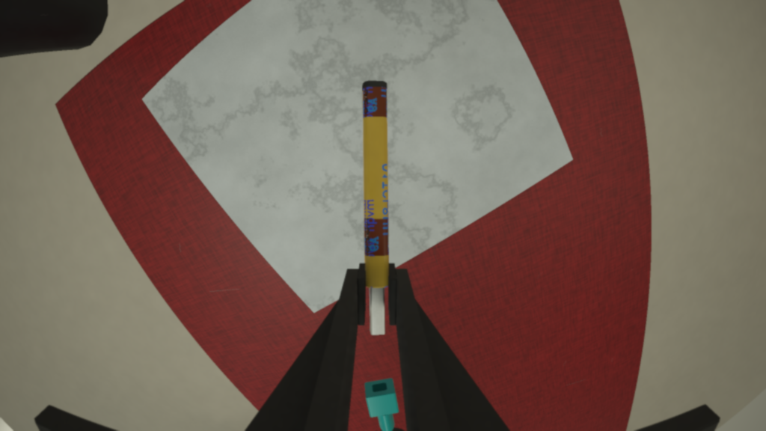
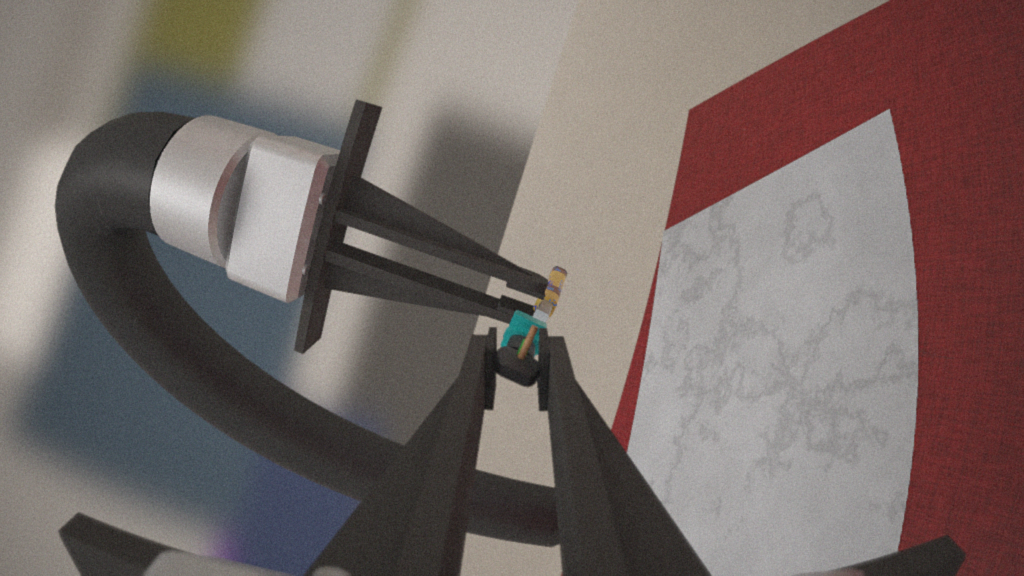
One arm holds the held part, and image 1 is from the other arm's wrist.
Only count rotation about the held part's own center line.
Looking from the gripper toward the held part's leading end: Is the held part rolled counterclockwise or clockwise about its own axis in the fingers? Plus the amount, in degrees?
clockwise, 23°

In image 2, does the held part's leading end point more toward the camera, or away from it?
away

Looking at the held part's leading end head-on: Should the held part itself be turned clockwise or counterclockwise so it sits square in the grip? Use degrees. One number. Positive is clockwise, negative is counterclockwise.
23
